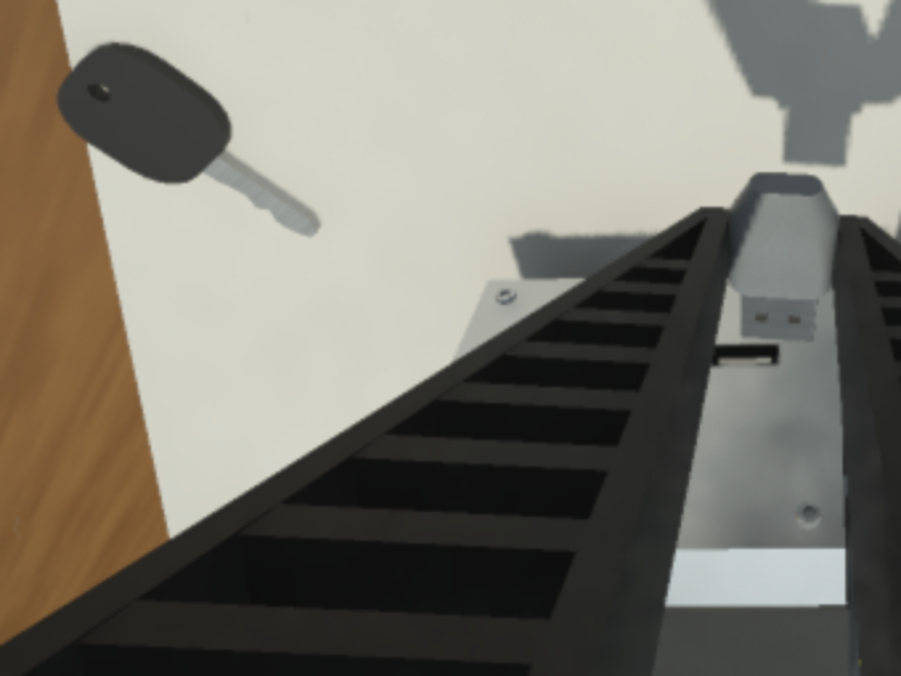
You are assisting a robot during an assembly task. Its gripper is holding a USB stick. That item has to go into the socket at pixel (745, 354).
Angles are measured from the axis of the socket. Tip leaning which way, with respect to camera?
Away from the camera.
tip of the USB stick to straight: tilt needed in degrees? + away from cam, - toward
-7°
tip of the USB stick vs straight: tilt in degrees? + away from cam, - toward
+7°
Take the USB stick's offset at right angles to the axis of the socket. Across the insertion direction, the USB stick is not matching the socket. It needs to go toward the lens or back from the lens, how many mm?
Back from the lens, 10.8 mm.
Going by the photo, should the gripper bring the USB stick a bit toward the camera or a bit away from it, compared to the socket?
A bit away from the camera, 10.8 mm.
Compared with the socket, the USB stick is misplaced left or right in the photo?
Right
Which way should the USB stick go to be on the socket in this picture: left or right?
left
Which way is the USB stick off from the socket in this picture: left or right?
right
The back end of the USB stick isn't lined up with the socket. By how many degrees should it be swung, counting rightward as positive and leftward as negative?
-5°
